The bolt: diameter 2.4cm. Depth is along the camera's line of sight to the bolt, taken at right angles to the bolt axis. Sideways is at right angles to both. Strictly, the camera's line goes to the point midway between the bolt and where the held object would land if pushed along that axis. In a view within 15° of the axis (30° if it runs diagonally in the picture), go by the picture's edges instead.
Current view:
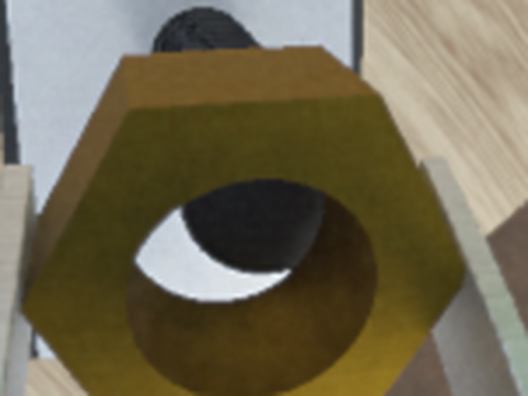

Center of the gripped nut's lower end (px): (224, 210)
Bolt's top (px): (270, 194)
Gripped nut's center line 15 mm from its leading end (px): (245, 271)
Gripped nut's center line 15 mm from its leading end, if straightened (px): (242, 268)
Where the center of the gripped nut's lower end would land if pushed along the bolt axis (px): (218, 193)
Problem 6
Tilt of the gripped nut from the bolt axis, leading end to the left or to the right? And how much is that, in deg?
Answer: Left, 0.6°
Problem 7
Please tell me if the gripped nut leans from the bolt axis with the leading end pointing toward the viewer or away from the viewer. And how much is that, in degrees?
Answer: Toward, 2.0°
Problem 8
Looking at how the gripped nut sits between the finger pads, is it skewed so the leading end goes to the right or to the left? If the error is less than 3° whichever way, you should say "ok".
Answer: ok
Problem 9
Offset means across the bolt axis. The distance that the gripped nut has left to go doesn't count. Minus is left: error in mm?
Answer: -5.9 mm
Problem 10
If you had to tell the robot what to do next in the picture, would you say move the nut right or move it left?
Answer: I'd say move it right.
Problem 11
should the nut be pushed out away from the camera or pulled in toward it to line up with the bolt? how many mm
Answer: pushed out away from the camera, 2.9 mm
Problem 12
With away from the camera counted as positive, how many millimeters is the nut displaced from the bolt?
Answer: -2.9 mm
